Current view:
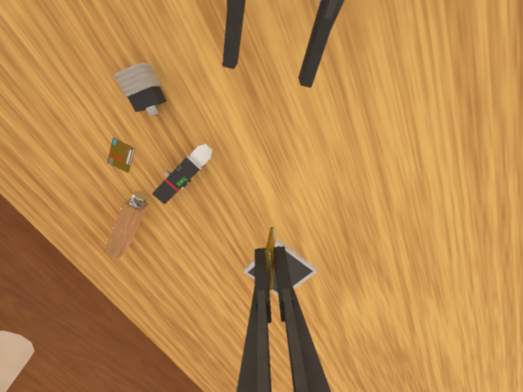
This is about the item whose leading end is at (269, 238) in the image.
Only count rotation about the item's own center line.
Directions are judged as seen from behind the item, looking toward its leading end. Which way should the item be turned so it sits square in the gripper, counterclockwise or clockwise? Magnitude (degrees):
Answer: 11 deg clockwise
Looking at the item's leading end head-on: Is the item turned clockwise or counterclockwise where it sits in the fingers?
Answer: clockwise
